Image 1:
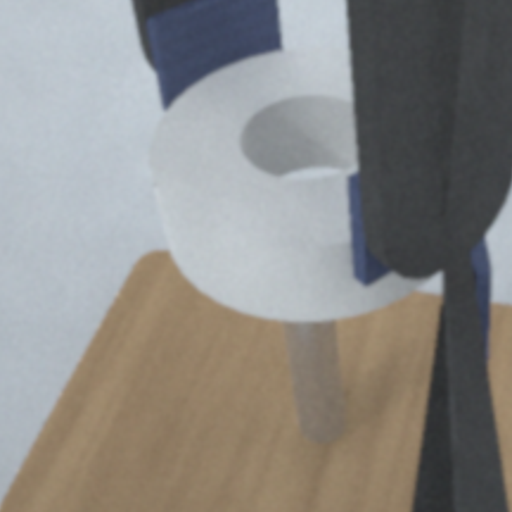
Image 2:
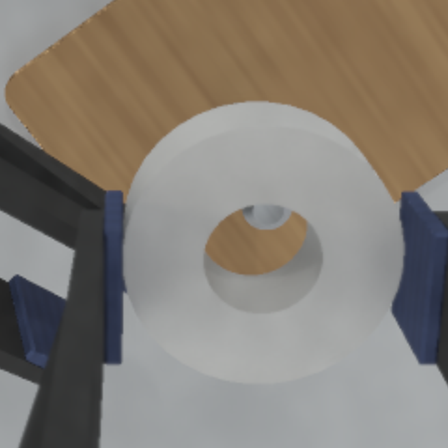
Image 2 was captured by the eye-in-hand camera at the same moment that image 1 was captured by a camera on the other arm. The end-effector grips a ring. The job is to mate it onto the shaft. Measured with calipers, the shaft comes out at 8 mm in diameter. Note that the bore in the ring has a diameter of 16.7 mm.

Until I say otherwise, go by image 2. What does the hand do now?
It's lined up and straight, so guide it straight on.
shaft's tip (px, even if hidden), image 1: (296, 218)
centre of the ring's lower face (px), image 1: (315, 209)
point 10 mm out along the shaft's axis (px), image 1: (289, 159)
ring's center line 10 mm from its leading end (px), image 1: (309, 148)
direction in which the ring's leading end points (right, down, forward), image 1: [0.02, 0.80, 0.61]
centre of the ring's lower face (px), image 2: (252, 225)
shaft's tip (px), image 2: (268, 210)
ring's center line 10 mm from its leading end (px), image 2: (260, 253)
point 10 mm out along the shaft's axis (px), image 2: (278, 237)
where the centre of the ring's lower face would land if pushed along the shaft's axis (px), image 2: (250, 218)
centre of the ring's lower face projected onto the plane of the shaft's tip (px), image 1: (316, 224)
